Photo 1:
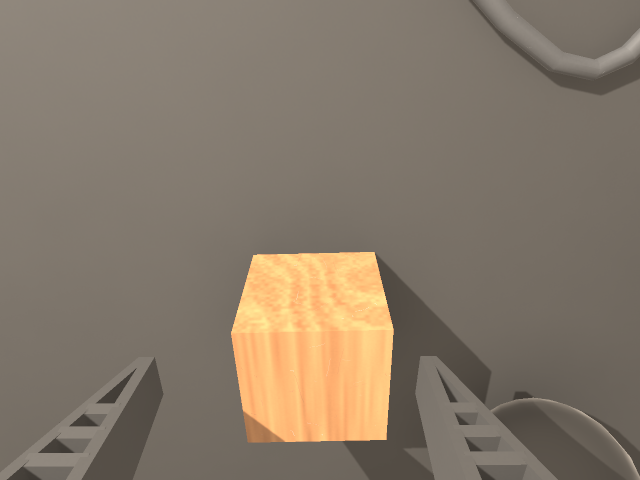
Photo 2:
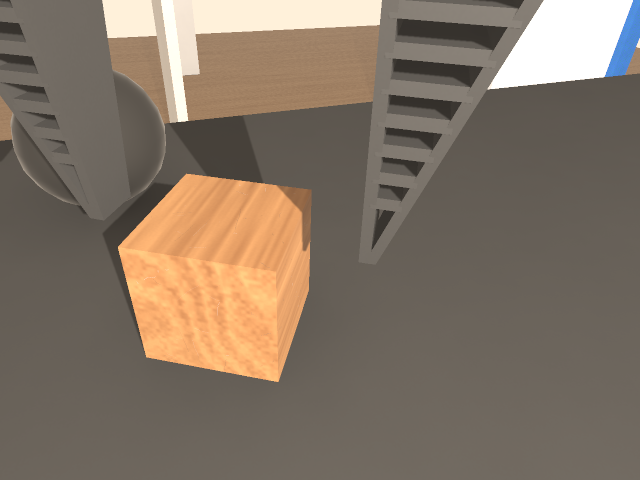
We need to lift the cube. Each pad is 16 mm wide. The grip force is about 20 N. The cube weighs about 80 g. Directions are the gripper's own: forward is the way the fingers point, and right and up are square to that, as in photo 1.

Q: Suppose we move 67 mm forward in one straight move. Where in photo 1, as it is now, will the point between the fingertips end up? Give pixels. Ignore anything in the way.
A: (297, 268)

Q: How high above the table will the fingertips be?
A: -12 mm

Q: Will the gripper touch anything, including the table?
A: Yes

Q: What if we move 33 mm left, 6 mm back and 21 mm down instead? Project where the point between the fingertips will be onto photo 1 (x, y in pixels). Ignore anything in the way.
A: (190, 436)

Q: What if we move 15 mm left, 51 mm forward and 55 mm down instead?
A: (268, 381)

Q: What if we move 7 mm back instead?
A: (287, 391)

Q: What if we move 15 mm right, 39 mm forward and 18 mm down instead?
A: (332, 339)

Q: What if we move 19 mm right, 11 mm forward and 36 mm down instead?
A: (344, 424)
